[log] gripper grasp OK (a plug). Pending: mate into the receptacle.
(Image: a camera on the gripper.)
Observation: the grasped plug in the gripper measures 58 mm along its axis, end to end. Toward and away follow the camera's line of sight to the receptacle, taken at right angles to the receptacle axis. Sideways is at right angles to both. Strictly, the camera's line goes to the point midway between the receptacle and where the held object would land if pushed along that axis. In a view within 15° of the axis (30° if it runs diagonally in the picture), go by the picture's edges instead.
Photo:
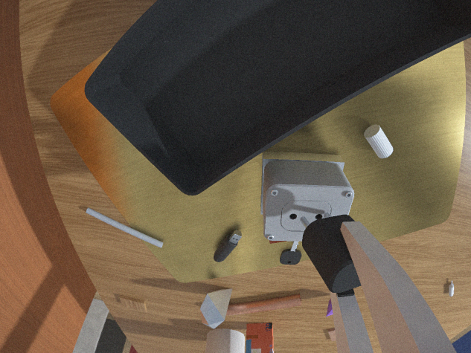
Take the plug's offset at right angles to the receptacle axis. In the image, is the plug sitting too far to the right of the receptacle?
Yes
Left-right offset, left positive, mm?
-6 mm
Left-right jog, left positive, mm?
6 mm
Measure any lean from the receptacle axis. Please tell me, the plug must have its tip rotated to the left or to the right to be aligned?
To the right.
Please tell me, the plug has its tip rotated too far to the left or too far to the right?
Too far to the left.
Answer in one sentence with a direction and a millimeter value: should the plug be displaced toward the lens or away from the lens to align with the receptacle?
It should be displaced 2 mm away from the lens.
